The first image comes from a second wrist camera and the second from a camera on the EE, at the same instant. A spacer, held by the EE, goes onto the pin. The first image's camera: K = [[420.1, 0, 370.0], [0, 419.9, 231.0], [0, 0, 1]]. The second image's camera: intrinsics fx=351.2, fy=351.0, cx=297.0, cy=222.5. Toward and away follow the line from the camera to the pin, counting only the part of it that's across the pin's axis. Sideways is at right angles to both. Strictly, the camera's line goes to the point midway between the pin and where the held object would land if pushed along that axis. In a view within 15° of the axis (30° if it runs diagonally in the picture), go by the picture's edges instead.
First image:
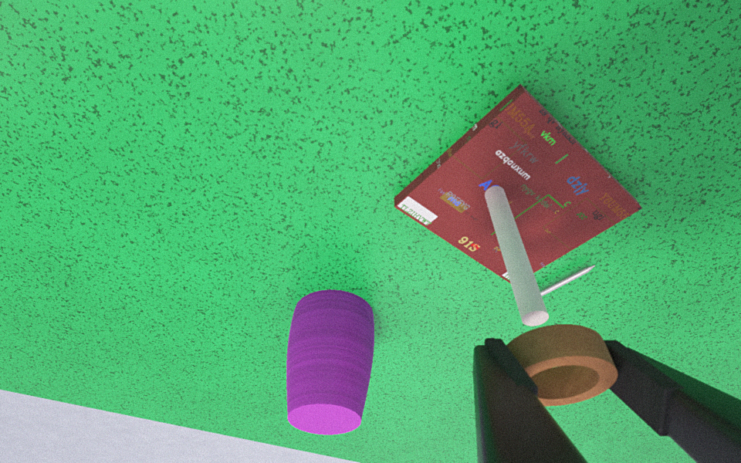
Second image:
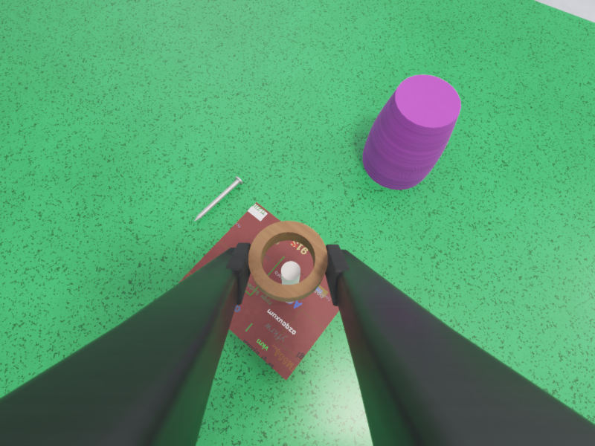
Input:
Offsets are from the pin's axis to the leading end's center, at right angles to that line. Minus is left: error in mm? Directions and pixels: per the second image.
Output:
-1.2 mm
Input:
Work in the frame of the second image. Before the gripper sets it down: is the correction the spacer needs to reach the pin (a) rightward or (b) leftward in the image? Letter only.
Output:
a
